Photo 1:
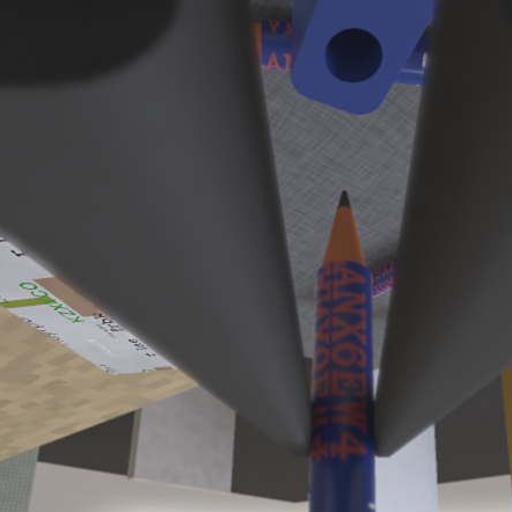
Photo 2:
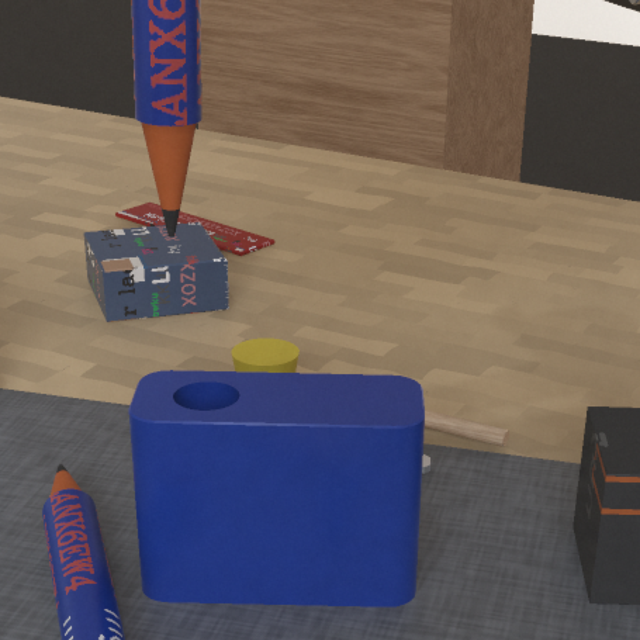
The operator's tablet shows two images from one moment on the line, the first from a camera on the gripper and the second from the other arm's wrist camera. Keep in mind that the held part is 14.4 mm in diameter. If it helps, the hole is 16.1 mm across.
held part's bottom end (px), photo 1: (344, 192)
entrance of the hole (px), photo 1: (353, 56)
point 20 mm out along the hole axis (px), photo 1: (354, 113)
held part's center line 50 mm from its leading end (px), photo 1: (343, 363)
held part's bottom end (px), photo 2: (171, 235)
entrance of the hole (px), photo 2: (206, 395)
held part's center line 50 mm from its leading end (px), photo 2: (166, 4)
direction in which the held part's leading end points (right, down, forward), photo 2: [-0.05, 0.87, 0.49]
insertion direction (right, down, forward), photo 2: [-0.02, 0.86, 0.51]
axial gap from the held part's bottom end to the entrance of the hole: 40.1 mm
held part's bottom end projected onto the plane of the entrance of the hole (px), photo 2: (179, 395)
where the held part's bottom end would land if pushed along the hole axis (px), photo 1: (344, 76)
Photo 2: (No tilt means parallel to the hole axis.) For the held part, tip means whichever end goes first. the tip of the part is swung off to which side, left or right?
left
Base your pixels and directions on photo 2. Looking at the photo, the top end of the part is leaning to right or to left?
right
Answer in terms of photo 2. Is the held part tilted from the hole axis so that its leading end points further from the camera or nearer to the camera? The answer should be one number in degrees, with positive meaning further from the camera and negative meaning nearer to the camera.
-0.8
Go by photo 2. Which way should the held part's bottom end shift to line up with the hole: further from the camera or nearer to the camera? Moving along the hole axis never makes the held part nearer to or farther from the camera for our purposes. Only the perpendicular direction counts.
nearer
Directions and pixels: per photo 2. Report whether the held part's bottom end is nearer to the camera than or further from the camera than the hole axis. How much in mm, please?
further, 0.9 mm
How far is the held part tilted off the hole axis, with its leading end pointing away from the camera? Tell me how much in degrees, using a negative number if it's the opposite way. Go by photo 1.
1.8
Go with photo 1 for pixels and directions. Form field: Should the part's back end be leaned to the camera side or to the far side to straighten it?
The back end should be leaned 1.8° to the far side.
